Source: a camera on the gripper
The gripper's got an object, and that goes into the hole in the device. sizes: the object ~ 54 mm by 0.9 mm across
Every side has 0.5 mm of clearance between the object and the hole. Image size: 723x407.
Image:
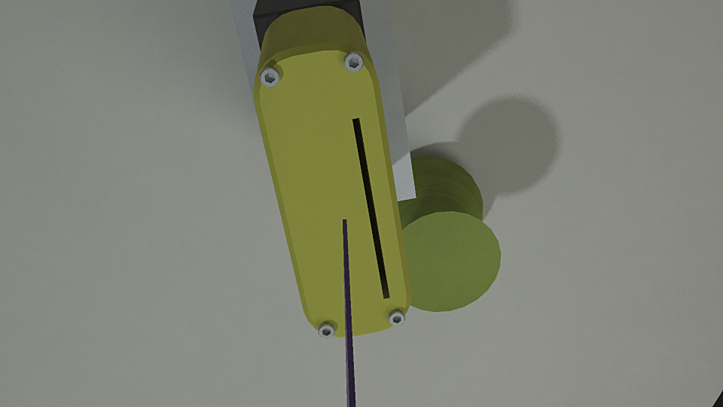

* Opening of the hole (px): [372, 214]
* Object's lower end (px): [346, 324]
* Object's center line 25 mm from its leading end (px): [349, 399]
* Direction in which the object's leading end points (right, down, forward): [-0.04, -0.44, 0.90]
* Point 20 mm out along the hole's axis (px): [379, 250]
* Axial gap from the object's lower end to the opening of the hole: 37 mm
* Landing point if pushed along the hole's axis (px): [339, 246]
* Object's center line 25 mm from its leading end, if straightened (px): [354, 398]

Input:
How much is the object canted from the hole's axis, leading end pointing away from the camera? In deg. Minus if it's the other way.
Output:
0

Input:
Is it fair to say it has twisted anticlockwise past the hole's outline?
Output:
No

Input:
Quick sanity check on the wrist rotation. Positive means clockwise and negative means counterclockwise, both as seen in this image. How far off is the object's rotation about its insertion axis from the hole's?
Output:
9°

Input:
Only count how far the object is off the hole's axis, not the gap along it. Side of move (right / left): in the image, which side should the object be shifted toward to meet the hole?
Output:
Right

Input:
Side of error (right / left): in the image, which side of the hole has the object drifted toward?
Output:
Left

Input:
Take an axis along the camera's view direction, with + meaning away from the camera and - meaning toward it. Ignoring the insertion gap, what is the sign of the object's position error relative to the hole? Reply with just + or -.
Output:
+

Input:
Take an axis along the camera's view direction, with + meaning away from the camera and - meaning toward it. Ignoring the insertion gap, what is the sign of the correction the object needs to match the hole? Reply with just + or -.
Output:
-
